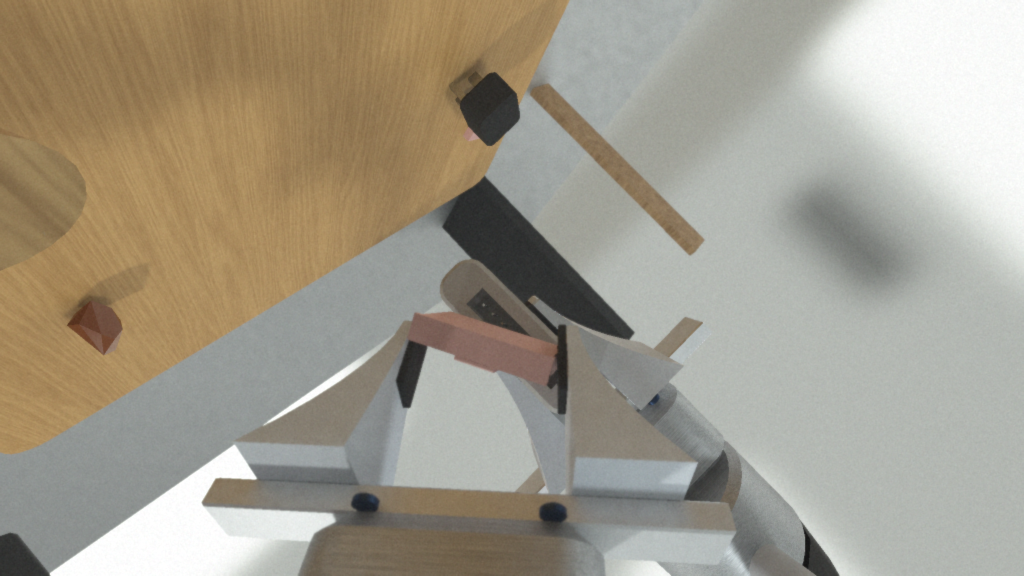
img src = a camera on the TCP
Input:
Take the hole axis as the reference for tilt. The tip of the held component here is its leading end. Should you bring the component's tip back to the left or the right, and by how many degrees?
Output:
The left, 5°
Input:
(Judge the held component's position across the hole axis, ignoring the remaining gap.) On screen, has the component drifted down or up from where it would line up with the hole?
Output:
Down
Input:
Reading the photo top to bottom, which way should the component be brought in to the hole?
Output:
Toward the top
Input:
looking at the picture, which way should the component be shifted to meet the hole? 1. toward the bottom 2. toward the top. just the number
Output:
2
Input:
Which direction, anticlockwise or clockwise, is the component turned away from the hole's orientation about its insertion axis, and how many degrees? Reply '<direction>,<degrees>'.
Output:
anticlockwise,27
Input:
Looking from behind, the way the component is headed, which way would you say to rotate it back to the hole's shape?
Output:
Clockwise.
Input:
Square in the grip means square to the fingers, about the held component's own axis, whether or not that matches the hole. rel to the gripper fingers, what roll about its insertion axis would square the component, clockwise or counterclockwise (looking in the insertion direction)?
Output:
counterclockwise
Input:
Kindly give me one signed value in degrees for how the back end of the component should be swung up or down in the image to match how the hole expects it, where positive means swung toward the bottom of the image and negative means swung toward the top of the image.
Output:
-8°
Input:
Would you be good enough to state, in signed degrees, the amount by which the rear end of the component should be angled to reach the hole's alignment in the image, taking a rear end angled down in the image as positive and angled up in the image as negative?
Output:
-8°
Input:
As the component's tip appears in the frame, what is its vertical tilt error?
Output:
Tip tilted up
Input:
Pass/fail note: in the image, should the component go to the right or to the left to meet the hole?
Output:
To the right
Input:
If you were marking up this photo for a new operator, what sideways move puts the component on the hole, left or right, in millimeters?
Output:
Right, 3.7 mm
